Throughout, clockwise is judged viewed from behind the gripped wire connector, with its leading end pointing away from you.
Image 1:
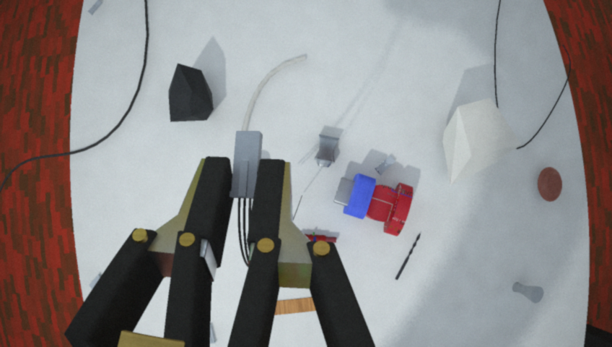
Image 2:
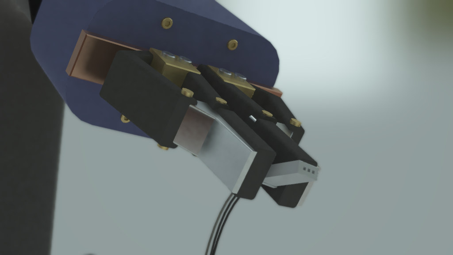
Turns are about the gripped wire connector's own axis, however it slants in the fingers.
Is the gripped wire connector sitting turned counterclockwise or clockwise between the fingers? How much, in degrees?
Counterclockwise, 7.2 degrees
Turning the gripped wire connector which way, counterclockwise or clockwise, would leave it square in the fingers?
Clockwise
